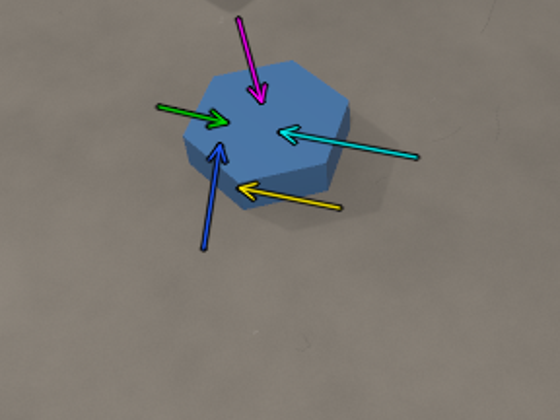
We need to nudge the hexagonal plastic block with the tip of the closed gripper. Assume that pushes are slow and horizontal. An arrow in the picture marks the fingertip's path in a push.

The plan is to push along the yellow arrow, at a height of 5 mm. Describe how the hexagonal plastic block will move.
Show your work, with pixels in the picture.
The push goes from [339, 208] to [239, 188].
In the picture, it goes mostly left.
The center of mass is at [269, 132]. Projected to the push's height, it's at [270, 137].
The push's line passes below the center of mass.
Pushing left, below the center of mass, turns it clockwise.
Answer: It slides, and turns clockwise by about 20° (seen from above).
